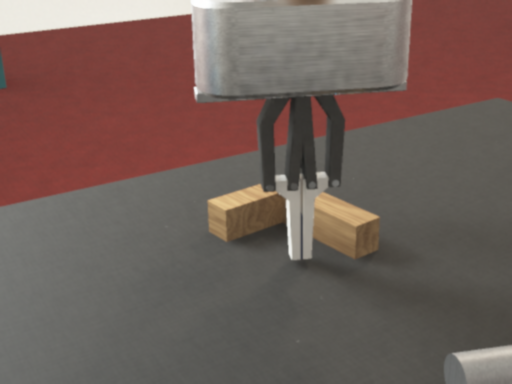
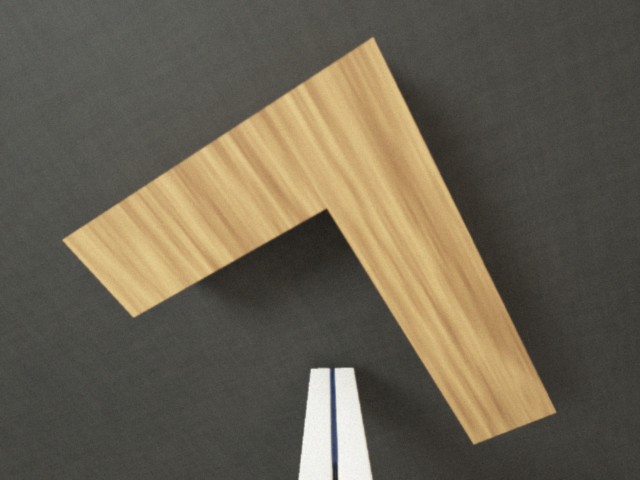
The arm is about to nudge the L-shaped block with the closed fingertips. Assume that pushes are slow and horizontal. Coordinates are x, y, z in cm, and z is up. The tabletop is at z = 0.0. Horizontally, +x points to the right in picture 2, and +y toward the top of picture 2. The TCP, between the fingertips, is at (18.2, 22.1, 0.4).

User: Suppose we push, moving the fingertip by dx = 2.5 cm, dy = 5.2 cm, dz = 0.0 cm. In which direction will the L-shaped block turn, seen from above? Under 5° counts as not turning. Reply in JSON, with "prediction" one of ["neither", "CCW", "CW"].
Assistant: {"prediction": "CCW"}
